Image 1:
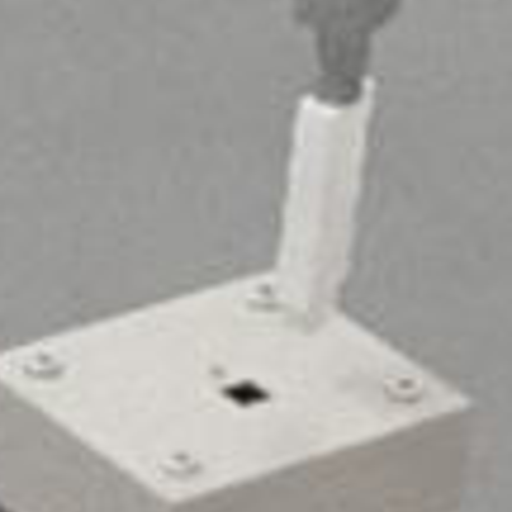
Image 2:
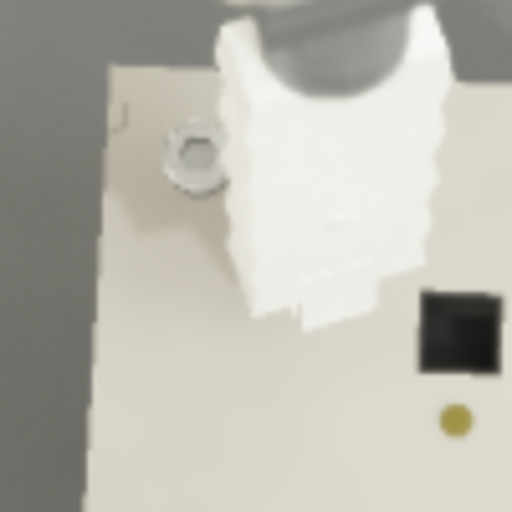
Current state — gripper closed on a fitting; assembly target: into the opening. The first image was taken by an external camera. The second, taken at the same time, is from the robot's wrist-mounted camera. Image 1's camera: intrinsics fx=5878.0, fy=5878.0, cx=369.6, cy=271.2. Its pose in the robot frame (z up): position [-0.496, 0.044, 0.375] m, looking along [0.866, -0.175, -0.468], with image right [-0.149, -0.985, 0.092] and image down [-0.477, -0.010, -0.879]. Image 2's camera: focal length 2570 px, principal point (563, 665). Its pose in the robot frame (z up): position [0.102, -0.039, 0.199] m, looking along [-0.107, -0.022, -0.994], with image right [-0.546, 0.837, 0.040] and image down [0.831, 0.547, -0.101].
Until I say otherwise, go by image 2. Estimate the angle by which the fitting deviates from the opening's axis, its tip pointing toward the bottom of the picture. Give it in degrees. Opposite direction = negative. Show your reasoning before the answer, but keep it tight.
Tip at (325, 287)
30 mm back along its center line: (334, 51)
If it were straight, that would be at (290, 117)
The difference has a component of 68.3 px toward the top of the picture
At about 22.12 px/mm, that's 68.3 / 22.12 = 3.1 mm
Its upper end leans asin(3.1 / 30) = 6° that way, so its tip points toward the bottom of the picture
So: +6
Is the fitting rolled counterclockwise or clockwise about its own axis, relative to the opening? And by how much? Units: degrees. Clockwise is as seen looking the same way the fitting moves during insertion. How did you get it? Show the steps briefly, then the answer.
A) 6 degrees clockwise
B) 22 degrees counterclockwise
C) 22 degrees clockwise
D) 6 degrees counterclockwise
Across its tip, its midline runs from (288, 298) to (361, 275)
Matched to the opening, that would run from (286, 284) to (364, 289)
So it's rolled about 22° counterclockwise
So: B
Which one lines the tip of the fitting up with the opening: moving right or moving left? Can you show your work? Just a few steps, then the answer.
Tip at (325, 287), opening at (460, 333)
Gap along the axis ≈ 7.2 mm
Pushed straight in, it lands at (331, 317)
Its miss has a component of 128.5 px left
Scale that way ≈ 17.2 px/mm
Offset = 128.5 / 17.2 = 7.5 mm
So: right
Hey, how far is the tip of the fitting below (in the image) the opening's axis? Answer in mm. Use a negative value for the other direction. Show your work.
Tip at (325, 287), opening at (460, 333)
Gap along the axis ≈ 7.2 mm
Pushed straight in, it lands at (331, 317)
Its miss has a component of 14.1 px toward the top of the picture
Scale that way ≈ 16.85 px/mm
Offset = 14.1 / 16.85 = 0.8 mm
So: -0.8
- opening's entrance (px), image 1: (245, 393)
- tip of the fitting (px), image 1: (306, 323)
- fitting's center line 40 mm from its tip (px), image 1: (344, 26)
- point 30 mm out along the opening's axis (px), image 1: (268, 157)
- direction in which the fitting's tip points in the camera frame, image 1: [-0.11, 0.81, 0.57]
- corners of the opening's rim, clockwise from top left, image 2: (423, 293), (500, 297), (497, 372), (420, 369)
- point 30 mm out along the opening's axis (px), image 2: (460, 185)
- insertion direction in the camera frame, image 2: [-0.04, 0.10, 0.99]
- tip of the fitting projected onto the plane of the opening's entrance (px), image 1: (300, 379)
